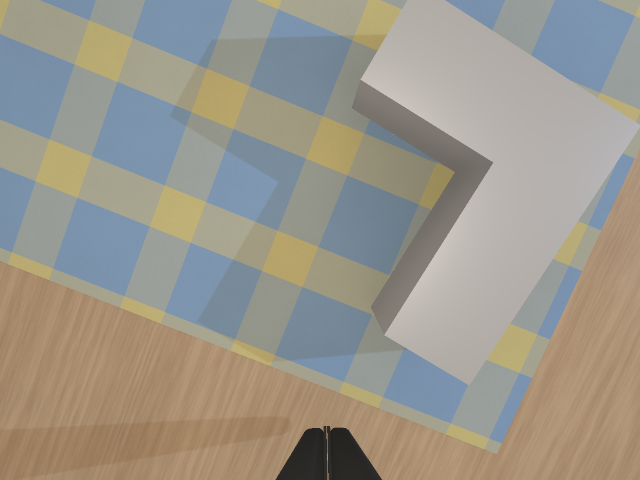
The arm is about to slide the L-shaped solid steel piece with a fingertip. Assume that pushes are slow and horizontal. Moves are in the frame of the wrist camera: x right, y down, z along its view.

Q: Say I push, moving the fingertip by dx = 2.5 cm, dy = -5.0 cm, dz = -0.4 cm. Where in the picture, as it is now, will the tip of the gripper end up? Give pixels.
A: (411, 276)

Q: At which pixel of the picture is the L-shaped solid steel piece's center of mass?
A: (470, 184)

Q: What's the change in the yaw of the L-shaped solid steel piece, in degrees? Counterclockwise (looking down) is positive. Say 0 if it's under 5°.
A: 0

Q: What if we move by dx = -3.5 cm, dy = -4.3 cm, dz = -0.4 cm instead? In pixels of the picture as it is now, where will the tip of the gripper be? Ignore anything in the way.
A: (211, 299)

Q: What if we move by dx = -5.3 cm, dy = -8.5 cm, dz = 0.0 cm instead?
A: (158, 161)
